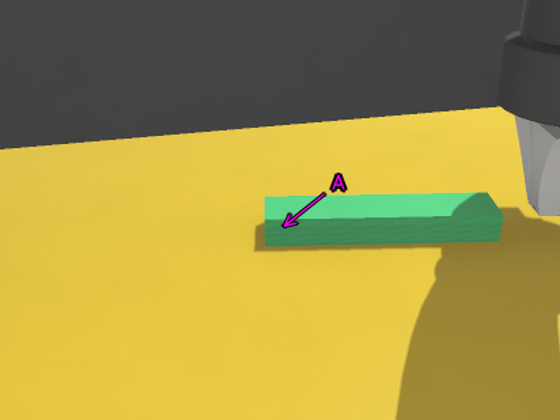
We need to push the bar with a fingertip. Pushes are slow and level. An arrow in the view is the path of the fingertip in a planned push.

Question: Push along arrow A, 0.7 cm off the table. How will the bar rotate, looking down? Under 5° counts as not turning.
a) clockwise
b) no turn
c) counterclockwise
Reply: c
